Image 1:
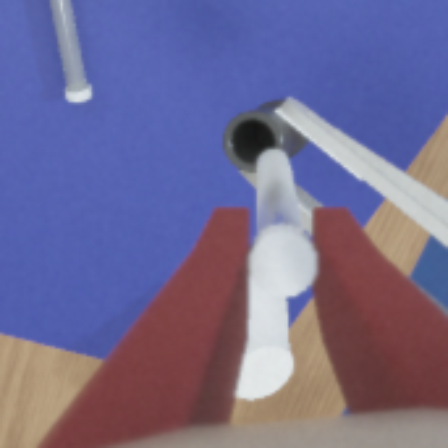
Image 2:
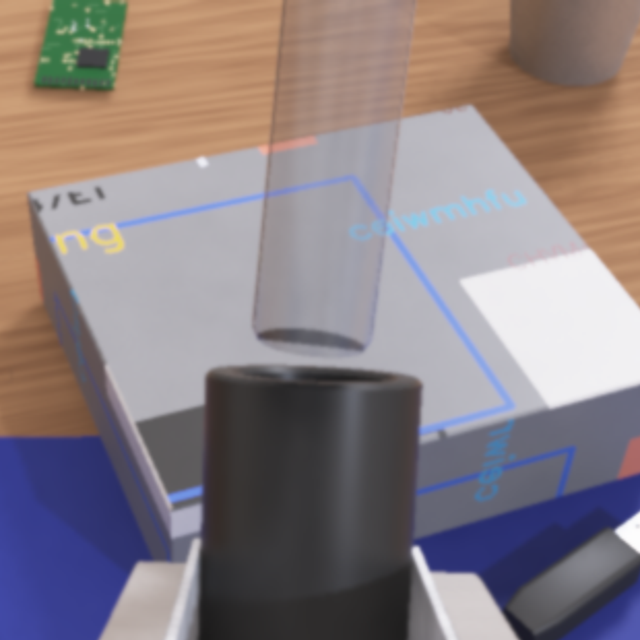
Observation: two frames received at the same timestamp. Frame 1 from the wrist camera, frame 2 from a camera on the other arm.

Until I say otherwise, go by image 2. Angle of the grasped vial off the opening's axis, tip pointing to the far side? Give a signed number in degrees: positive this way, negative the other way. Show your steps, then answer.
If it were straight, the grasped vial would be seen about 87° from end-on
It's seen about 76° from end-on
Its back end leans 87 - 76 = 11° to the near side, so its tip points to the far side
=> 11

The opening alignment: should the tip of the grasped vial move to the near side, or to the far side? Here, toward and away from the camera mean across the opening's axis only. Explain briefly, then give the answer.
Image 2: tip at (310, 342), opening at (314, 373)
Image 1: tip at (273, 164), opening at (252, 142)
Let g be the gap along the axis, d the offset away from image 2's camera, and s the offset to the right in image 2
s ≈ -0.4 mm
In image 2 it looks 2.5 mm out along the axis: 1.0 g + 0.08 d = 2.5
In image 1 it looks 8.7 mm across the axis (down is positive): -0.9 d - 0.43 s = 8.7
Solving: g = 3.3 mm, d = -9.5 mm
=> far side
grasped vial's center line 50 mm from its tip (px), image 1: (277, 205)
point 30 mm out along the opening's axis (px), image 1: (229, 152)
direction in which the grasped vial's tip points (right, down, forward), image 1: [0.00, -0.15, 0.99]
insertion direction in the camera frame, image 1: [0.19, -0.08, 0.98]
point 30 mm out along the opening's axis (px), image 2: (329, 11)
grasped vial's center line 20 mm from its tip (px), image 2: (340, 81)
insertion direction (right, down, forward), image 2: [-0.04, 0.98, 0.19]
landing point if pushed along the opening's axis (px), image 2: (309, 383)
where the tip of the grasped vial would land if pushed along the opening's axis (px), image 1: (275, 163)
